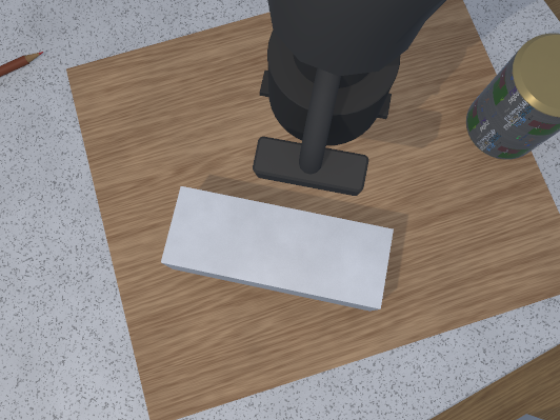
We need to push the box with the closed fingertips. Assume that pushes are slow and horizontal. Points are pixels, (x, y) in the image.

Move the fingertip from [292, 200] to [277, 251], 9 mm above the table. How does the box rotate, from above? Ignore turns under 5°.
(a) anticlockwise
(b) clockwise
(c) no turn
c
